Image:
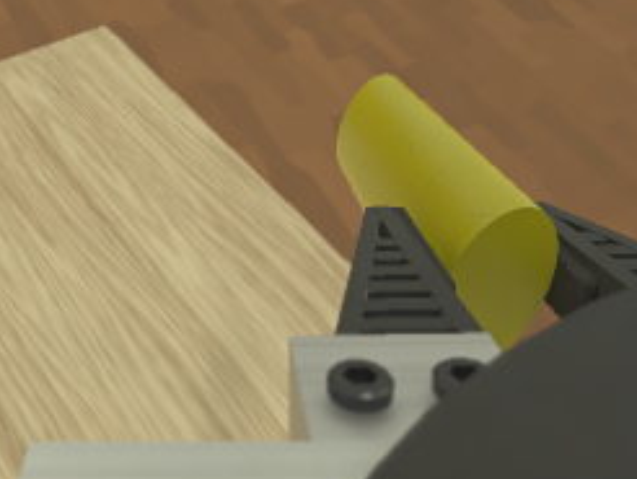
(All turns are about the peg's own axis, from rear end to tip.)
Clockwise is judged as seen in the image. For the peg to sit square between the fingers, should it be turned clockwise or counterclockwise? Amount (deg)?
Counterclockwise, 19 deg

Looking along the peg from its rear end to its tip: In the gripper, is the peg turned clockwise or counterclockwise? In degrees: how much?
Clockwise, 19 deg

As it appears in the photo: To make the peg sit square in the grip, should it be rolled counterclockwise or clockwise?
Counterclockwise
